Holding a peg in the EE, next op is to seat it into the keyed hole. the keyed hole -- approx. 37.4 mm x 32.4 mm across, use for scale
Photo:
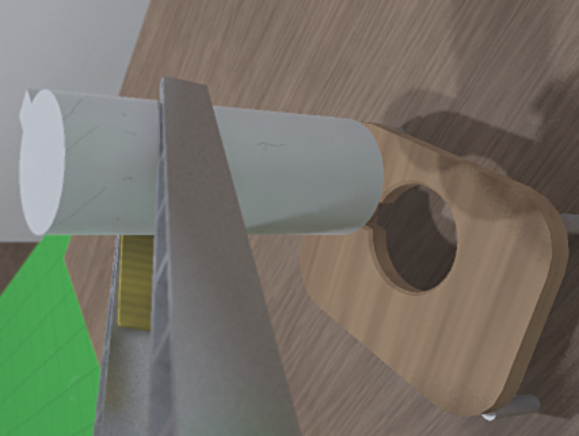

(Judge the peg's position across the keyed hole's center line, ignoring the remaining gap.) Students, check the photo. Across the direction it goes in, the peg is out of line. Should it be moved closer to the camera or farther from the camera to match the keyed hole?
Farther
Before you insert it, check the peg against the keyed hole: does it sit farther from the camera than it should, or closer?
Closer
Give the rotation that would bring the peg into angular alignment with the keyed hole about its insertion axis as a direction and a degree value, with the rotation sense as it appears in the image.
anticlockwise 23 deg
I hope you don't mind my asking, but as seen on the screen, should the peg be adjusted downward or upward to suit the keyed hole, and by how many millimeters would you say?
Downward, 17 mm
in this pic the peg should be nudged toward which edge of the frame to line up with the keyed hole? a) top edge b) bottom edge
b
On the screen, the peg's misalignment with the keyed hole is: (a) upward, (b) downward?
(a) upward
